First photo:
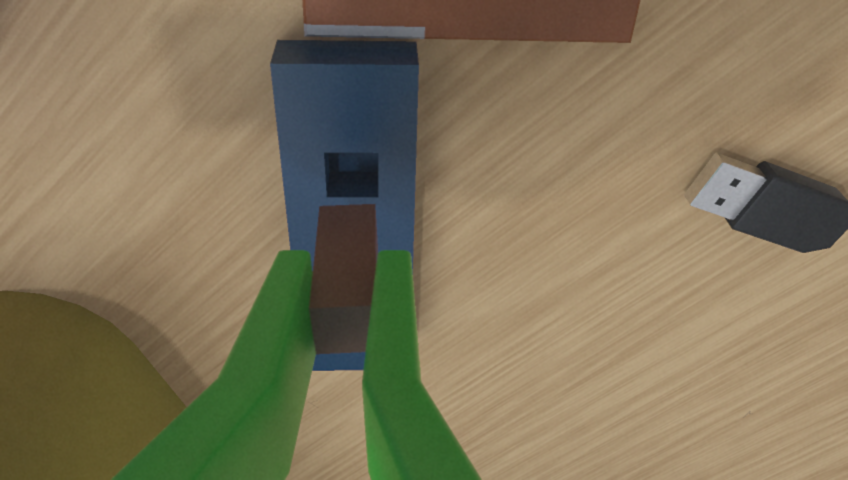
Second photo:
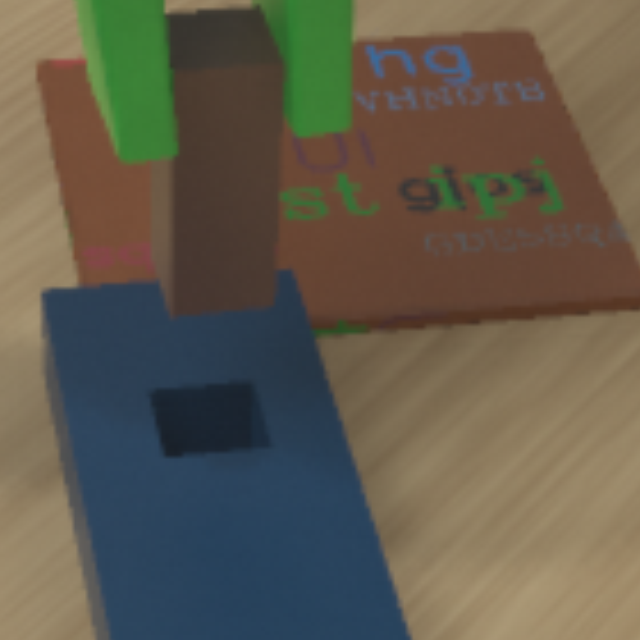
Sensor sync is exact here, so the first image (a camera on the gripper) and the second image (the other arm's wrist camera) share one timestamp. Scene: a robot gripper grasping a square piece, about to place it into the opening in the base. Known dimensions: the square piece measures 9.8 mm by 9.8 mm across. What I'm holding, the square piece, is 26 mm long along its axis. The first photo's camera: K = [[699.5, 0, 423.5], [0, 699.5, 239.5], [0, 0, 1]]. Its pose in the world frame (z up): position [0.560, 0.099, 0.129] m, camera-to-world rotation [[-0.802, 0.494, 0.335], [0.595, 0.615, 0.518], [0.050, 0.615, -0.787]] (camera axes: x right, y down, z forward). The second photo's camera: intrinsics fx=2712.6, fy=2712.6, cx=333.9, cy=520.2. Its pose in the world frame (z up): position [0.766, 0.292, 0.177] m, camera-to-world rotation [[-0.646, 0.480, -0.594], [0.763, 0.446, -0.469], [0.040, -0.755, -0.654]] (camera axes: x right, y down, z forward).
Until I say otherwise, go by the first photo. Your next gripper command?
Twist the square piece 2° clockwise, as seen from its rear end. Then slide it straight in.
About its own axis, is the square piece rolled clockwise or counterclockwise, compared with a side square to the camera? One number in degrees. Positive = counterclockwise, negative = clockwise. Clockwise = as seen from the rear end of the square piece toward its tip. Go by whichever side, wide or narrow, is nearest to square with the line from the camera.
6
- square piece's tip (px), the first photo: (349, 227)
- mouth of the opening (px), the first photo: (351, 175)
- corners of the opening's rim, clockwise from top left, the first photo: (323, 152), (378, 152), (378, 197), (326, 197)
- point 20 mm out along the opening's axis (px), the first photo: (348, 237)
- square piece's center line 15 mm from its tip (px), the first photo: (347, 282)
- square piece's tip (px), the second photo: (212, 281)
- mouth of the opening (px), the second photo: (209, 418)
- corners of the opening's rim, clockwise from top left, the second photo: (147, 390), (253, 380), (272, 447), (164, 457)
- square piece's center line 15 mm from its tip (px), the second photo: (215, 145)
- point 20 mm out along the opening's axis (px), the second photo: (211, 250)
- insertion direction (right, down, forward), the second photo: [-0.04, 0.76, 0.65]
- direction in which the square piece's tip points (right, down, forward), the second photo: [-0.05, 0.76, 0.65]
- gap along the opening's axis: 16.7 mm
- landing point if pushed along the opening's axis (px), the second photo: (210, 420)
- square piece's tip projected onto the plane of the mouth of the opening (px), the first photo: (352, 176)
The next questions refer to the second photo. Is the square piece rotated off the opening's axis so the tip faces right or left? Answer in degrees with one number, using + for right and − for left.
-1
